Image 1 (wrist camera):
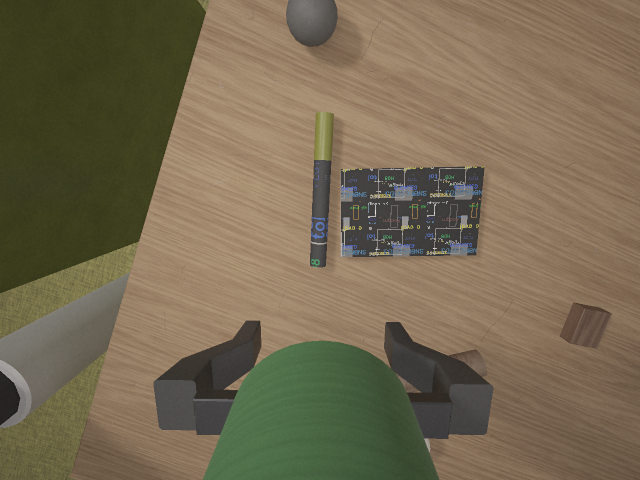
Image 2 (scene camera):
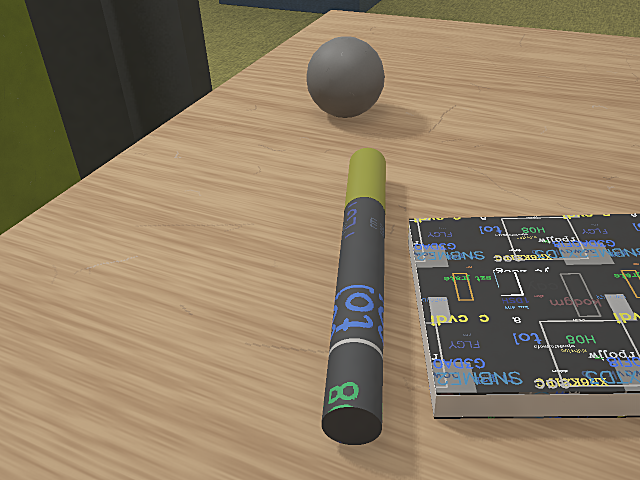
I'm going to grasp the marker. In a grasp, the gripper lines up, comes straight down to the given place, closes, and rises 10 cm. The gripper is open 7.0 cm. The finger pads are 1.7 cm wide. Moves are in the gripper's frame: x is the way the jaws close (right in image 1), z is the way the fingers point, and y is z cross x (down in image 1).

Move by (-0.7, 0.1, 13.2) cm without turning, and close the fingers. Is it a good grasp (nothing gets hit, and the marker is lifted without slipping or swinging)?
Yes.

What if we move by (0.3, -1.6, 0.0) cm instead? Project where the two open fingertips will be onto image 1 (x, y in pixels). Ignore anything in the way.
(265, 307) and (391, 309)

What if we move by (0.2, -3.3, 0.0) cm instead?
(263, 279) and (392, 281)

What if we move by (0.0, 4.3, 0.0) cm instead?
(263, 399) and (380, 400)

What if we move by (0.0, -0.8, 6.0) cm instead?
(276, 283) and (369, 284)
